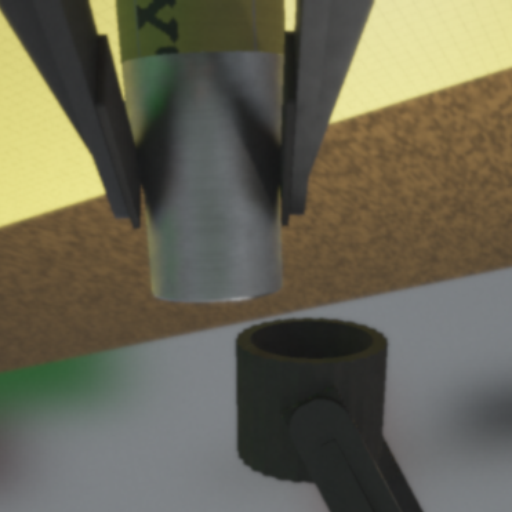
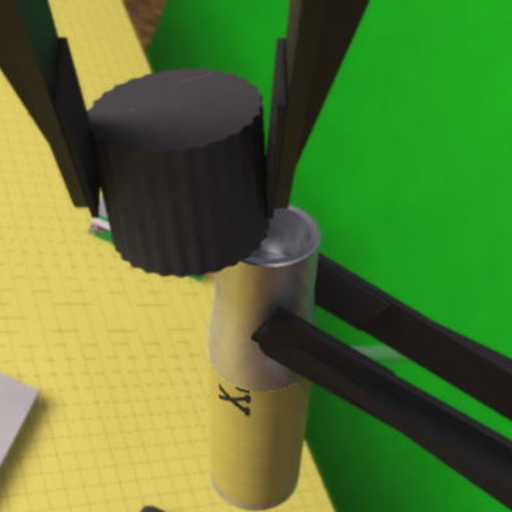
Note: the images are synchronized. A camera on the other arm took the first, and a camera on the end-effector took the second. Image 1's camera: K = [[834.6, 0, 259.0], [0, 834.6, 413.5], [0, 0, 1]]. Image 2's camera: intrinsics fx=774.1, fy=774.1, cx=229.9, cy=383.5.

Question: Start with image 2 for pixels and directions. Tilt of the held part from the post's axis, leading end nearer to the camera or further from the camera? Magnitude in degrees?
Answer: Nearer, 3 degrees
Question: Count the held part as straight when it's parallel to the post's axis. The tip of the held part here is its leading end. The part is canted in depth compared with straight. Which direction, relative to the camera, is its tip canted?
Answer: Toward the camera
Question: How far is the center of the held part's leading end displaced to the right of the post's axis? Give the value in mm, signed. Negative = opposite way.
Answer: -15.1
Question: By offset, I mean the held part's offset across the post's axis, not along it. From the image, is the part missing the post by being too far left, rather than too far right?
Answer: Yes
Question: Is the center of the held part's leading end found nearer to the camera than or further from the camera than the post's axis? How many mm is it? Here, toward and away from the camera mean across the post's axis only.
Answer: Nearer, 15.6 mm
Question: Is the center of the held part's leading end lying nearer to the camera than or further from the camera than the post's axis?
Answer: Nearer
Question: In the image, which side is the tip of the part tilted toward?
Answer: Right
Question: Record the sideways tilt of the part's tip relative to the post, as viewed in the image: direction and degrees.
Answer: Right, 5°
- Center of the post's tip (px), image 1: x=217, y=291
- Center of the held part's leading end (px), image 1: x=311, y=338
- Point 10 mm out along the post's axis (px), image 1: x=221, y=348
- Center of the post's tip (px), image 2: x=267, y=231
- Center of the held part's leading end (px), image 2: x=190, y=228
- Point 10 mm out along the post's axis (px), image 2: x=269, y=190
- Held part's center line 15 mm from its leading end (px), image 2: x=180, y=155
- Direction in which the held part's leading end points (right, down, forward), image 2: [0.08, 0.70, 0.71]
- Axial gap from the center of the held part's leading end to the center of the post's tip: 12.1 mm
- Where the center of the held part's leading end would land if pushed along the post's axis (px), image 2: x=192, y=279
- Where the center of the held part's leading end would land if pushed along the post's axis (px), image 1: x=309, y=275
